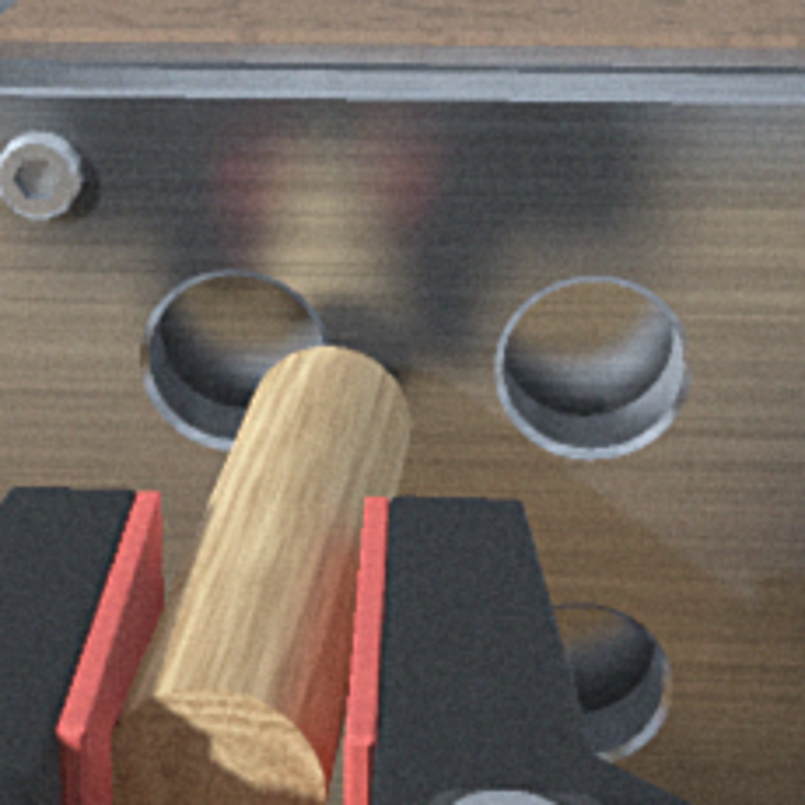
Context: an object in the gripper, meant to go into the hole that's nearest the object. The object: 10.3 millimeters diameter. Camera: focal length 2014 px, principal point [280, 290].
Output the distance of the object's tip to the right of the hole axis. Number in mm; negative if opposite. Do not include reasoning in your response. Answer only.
+6.8
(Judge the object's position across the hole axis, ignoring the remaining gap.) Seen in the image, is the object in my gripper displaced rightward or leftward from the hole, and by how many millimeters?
Rightward, 6.8 mm
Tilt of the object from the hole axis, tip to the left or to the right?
right
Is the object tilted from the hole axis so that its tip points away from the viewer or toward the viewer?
toward
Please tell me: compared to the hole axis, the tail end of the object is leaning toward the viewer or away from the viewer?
away
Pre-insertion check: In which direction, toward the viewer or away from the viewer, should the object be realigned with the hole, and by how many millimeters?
Toward the viewer, 0.8 mm
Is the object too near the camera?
No
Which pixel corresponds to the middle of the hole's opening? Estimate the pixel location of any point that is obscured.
[236, 361]
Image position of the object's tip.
[330, 421]
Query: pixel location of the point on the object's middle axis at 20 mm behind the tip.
[283, 565]
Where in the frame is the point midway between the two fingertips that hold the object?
[264, 607]
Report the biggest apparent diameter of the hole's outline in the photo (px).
177 px
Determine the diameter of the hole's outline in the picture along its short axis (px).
164 px
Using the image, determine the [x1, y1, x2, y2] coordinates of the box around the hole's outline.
[148, 278, 323, 443]
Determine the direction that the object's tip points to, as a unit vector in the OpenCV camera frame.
[0.15, -0.34, 0.93]
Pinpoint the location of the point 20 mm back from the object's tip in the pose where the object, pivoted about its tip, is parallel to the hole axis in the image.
[312, 560]
